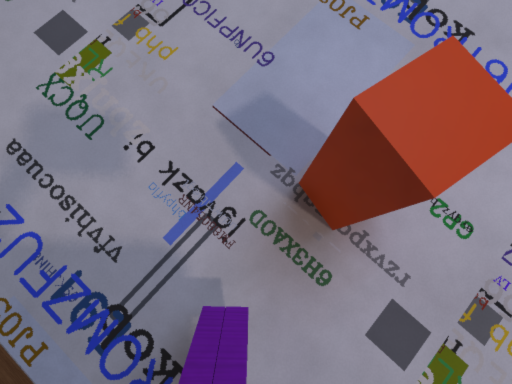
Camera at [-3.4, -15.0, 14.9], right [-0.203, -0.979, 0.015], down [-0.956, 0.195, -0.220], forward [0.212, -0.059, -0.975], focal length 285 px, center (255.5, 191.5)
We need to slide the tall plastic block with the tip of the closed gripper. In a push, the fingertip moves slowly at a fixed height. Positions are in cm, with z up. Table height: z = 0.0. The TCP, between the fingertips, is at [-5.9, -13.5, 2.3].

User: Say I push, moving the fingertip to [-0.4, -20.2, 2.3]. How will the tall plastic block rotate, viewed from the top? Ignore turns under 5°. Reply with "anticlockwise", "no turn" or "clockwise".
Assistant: clockwise

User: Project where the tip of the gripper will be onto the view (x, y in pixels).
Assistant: [347, 168]

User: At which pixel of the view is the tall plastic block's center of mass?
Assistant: [373, 164]
